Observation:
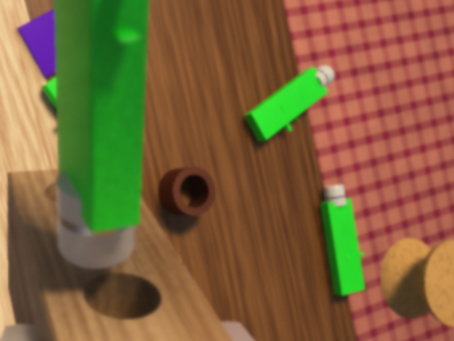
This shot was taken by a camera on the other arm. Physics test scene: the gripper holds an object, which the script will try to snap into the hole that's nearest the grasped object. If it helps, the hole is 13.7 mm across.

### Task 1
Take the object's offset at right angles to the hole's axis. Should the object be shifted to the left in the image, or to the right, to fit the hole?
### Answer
It should be shifted to the right.
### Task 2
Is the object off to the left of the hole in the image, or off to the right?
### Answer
It's off to the left.
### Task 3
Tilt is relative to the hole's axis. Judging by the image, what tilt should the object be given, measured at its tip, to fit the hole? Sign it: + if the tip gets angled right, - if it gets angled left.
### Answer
-2°
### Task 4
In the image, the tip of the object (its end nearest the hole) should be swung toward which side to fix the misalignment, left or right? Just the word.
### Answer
left
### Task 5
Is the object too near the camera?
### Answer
No
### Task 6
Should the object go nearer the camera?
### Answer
Yes
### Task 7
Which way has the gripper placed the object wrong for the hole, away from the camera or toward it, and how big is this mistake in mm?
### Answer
Away from the camera, 4.1 mm.
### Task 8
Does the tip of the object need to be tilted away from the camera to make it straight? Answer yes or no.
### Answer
no
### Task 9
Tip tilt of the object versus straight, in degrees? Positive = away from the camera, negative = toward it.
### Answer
+4°
